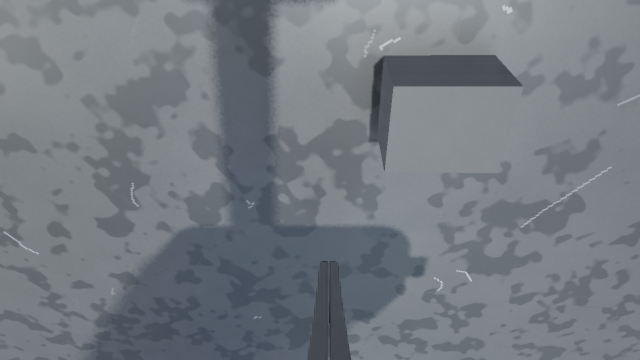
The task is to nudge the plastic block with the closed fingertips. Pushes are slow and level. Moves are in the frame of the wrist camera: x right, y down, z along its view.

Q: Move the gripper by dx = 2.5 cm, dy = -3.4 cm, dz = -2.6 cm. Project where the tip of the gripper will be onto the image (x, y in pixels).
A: (431, 154)

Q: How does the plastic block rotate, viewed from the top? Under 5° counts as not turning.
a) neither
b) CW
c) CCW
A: a

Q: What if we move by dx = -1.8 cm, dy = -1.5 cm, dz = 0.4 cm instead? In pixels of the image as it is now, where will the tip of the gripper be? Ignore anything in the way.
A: (273, 219)

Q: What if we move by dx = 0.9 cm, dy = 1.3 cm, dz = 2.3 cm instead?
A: (353, 289)

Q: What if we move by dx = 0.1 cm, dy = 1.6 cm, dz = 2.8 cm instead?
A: (331, 294)
